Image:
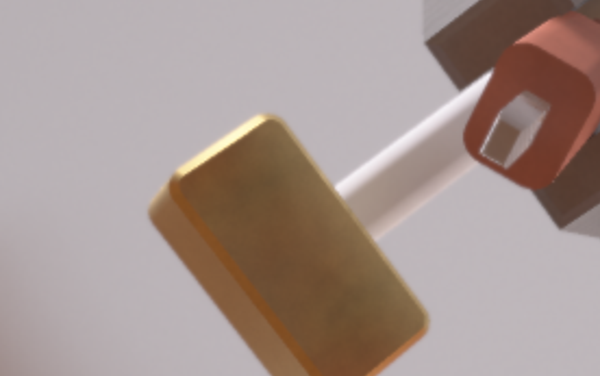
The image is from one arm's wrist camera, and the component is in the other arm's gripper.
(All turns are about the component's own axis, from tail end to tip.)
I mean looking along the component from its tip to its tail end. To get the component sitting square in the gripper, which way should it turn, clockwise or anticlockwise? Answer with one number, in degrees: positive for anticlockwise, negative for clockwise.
-25.6

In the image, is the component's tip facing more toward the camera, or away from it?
Toward
